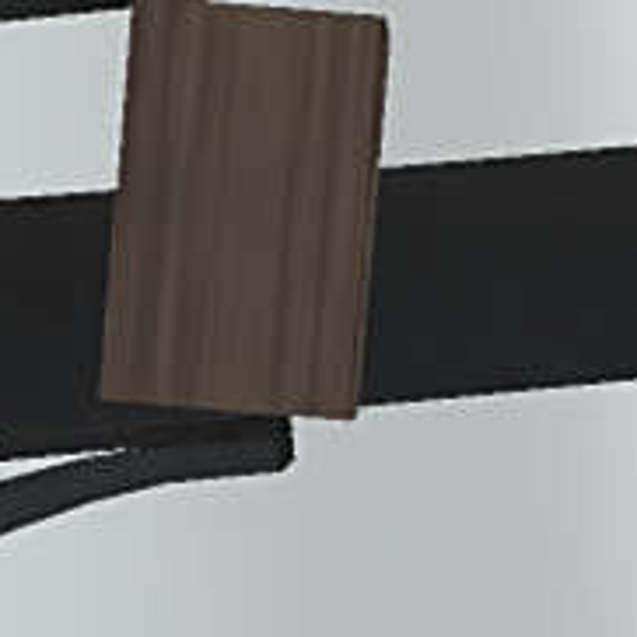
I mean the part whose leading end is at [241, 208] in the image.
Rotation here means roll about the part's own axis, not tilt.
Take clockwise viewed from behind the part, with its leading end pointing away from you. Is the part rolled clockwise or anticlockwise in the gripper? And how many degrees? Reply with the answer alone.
11 deg anticlockwise
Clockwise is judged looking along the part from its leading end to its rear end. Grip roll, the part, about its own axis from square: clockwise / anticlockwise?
Clockwise
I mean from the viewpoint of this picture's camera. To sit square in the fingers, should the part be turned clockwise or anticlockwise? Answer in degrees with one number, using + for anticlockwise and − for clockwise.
+11
